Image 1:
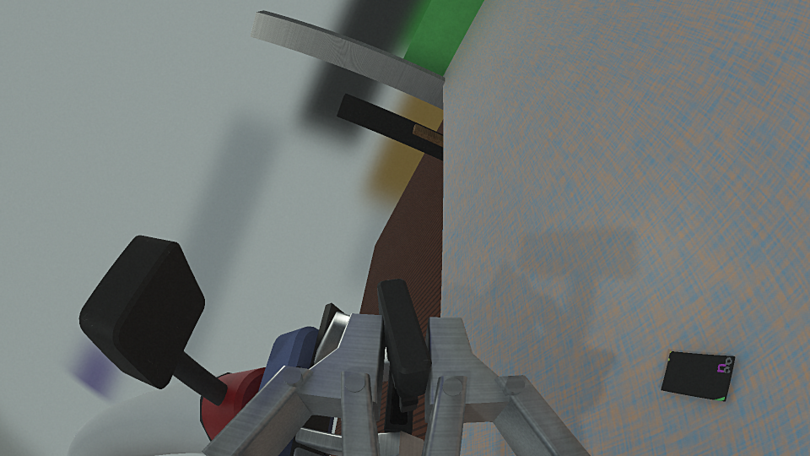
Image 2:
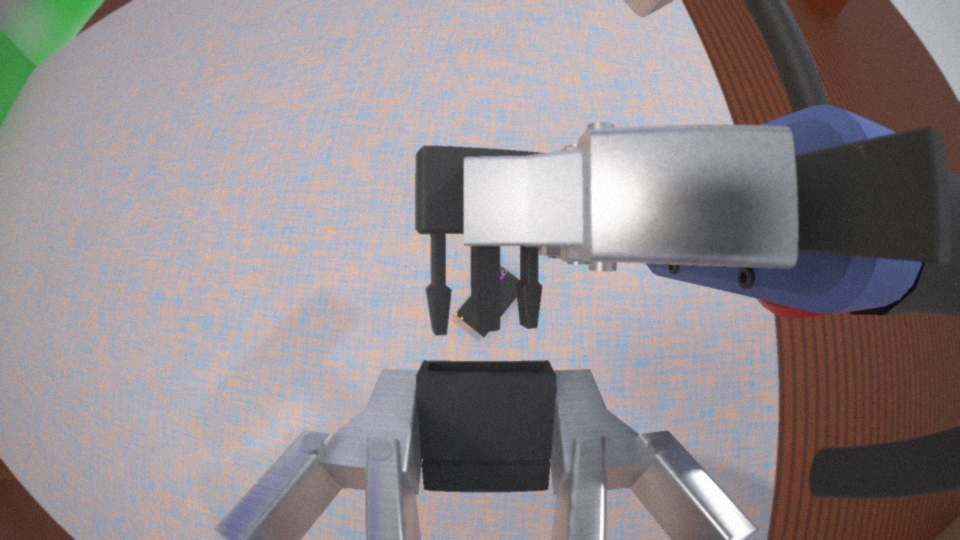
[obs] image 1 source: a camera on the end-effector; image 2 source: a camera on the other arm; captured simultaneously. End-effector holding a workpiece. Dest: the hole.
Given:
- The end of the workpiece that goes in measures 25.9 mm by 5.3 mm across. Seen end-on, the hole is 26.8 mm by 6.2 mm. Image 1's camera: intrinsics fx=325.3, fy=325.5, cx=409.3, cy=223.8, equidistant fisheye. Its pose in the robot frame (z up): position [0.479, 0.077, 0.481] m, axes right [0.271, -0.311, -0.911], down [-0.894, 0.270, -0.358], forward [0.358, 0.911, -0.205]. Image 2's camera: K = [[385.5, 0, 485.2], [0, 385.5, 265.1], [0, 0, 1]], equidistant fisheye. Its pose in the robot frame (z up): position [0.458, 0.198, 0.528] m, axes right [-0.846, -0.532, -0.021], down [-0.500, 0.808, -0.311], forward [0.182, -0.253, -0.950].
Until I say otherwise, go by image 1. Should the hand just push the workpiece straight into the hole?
Not yet. Twist the workpiece 17° clockwise, as seen from its tail end. Then guide it straight in.
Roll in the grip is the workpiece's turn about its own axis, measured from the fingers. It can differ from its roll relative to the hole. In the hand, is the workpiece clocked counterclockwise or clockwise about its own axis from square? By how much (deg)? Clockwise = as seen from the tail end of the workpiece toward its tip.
counterclockwise, 15°
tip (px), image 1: (400, 381)
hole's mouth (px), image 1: (400, 391)
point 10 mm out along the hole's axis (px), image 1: (400, 380)
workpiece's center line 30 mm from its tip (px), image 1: (401, 338)
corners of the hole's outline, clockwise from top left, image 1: (394, 360), (410, 361), (407, 425), (389, 423)
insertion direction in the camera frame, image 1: [-0.03, 0.78, 0.62]
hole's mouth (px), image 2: (486, 367)
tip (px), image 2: (485, 329)
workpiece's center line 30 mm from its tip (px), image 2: (484, 193)
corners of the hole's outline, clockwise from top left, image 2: (429, 362), (542, 362), (546, 371), (425, 371)
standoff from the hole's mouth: 8.9 mm
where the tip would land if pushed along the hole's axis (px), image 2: (485, 367)
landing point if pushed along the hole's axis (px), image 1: (400, 391)
